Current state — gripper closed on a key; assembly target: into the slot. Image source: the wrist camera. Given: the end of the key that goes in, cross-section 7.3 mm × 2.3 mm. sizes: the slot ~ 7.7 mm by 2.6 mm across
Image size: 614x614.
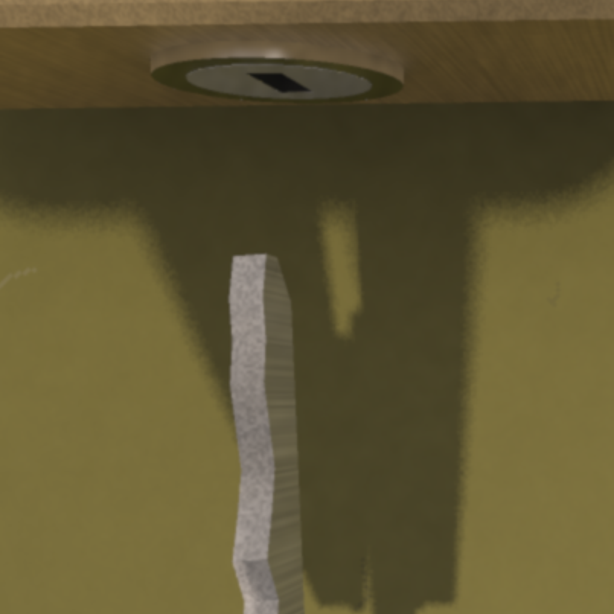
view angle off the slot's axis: 79°
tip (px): (255, 257)

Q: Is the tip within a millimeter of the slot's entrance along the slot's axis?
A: no

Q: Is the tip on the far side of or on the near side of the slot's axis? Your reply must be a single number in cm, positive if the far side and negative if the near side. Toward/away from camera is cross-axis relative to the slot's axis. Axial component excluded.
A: -0.74

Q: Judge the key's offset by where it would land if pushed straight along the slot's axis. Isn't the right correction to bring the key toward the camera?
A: No

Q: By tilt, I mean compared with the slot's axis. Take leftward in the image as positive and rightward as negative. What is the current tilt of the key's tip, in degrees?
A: 2°

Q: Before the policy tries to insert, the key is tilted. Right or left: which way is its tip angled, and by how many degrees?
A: Left, 2 degrees

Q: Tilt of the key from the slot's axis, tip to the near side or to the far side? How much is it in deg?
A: 4° to the far side

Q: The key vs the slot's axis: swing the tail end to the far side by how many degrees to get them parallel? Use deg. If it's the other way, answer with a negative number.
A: 4
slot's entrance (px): (280, 82)
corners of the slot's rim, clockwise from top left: (245, 72), (281, 72), (313, 91), (280, 92)
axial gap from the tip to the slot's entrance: 1.37 cm
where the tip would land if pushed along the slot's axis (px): (255, 61)
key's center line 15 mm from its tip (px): (264, 474)
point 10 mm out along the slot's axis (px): (281, 213)

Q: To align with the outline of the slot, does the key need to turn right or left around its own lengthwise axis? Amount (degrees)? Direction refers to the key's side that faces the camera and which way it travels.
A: 0°
